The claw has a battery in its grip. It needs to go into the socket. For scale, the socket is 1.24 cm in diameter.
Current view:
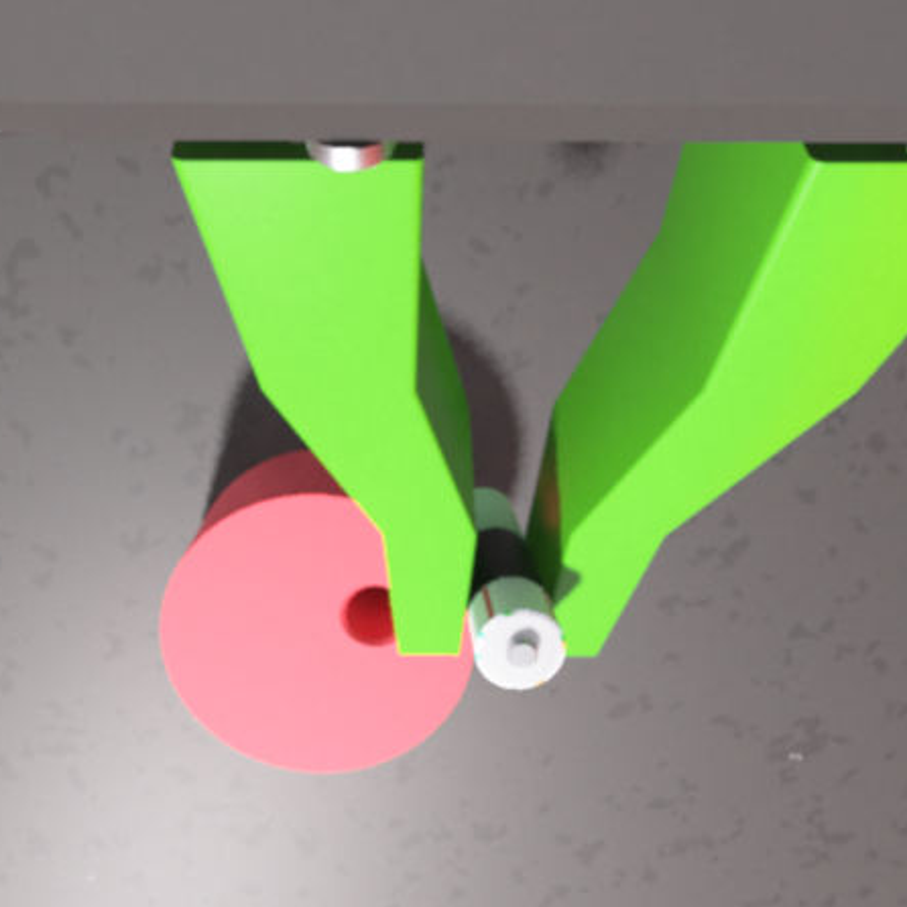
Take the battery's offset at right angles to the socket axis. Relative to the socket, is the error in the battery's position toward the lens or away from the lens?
Toward the lens
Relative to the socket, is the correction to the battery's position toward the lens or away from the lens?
Away from the lens
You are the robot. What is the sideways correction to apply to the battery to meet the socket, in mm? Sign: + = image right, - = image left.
-20.2 mm
